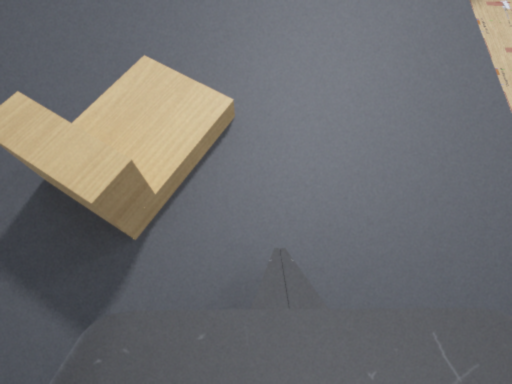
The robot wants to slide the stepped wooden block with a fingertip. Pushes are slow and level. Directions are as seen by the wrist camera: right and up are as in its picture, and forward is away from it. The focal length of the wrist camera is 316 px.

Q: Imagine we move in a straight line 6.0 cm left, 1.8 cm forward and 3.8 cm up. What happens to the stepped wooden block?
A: It slides along with almost no turn.

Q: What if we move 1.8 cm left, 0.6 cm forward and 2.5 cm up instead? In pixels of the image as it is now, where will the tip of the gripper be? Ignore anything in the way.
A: (236, 198)

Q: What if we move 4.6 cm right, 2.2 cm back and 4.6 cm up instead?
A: (423, 138)
